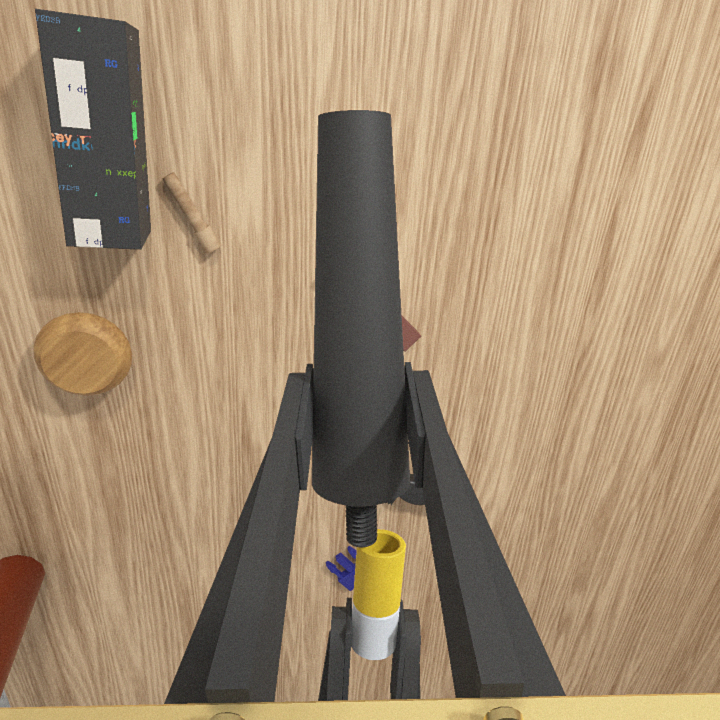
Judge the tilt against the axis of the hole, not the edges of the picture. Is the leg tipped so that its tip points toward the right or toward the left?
Its tip points toward the right.

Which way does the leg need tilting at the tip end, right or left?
Left

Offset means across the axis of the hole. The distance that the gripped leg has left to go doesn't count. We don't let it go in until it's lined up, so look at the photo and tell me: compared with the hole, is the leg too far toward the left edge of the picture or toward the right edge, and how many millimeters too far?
Toward the left edge, 6 mm

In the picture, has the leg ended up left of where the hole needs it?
Yes

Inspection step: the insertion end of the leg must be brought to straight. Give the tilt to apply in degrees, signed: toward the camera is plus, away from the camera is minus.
2.1°

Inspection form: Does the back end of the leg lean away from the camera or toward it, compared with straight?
The back end leans 2.1° toward the camera.

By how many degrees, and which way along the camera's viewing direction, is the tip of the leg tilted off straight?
2.1° away from the camera
